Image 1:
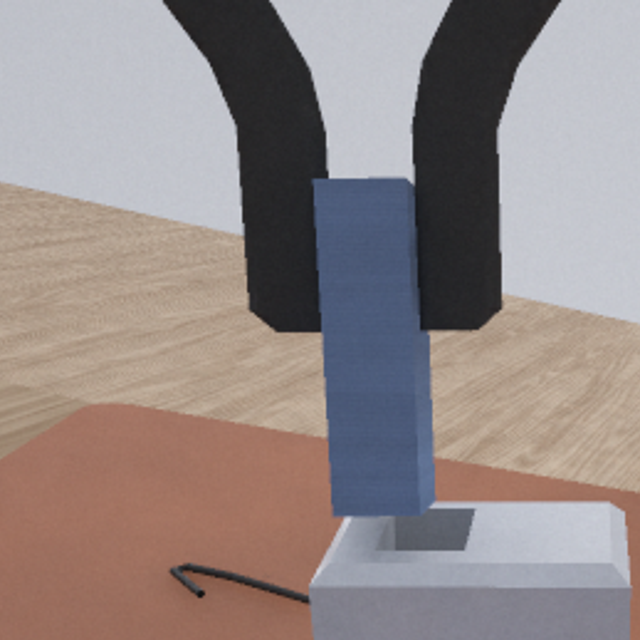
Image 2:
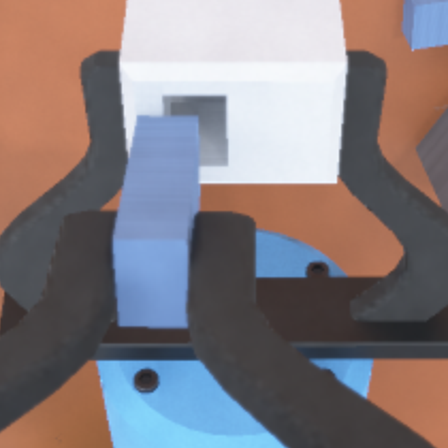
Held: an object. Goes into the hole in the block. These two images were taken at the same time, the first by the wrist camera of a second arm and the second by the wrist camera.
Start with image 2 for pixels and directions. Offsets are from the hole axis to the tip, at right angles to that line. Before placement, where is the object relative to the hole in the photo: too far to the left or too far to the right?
It's too far to the left.

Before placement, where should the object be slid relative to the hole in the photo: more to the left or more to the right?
It should be slid more to the right.

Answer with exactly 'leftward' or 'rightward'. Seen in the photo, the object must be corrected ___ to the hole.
rightward

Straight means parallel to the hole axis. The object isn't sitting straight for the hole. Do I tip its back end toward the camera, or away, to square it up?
Away

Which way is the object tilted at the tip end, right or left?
Right

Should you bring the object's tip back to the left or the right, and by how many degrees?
The left, 2°

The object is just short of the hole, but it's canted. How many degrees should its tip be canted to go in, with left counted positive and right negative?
+2°

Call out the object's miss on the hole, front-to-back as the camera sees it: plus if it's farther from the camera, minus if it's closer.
+2 mm

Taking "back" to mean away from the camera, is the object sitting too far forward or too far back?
too far back

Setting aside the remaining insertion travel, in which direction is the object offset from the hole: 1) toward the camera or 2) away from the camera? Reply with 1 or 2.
2
